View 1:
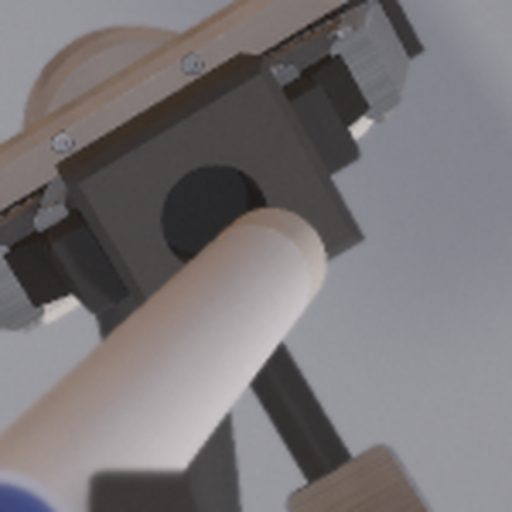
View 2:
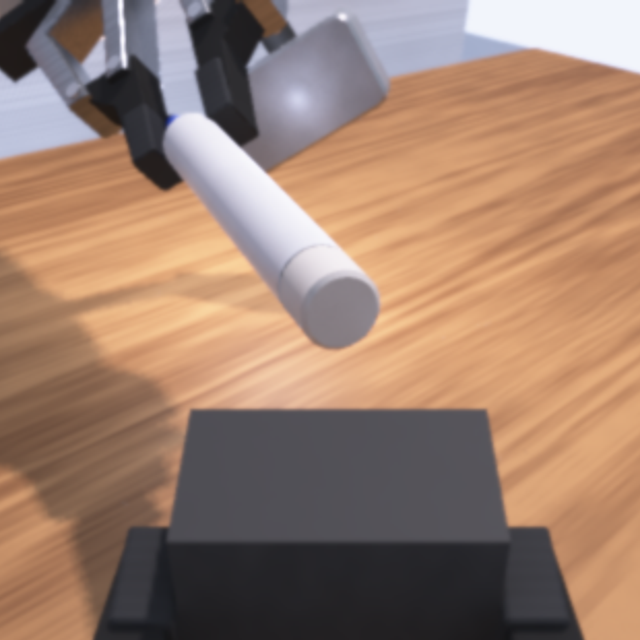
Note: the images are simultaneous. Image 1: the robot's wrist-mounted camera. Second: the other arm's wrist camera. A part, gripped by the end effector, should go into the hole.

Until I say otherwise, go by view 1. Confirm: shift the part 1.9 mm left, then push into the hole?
Not yet. Tilt the part's back end 21 deg right and 5 deg up in the image, pivoting on its leading end. Then make that move, and push it straight in.
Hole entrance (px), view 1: [214, 218]
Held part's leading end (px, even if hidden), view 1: [272, 260]
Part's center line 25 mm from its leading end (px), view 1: [234, 302]
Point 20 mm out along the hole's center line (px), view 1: [231, 234]
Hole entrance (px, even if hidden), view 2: [332, 493]
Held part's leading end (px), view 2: [342, 312]
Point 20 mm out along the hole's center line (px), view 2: [333, 411]
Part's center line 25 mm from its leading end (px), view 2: [298, 263]
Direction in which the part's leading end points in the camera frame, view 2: [0.35, 0.54, -0.77]
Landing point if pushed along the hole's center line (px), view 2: [343, 488]
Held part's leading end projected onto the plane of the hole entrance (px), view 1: [225, 218]
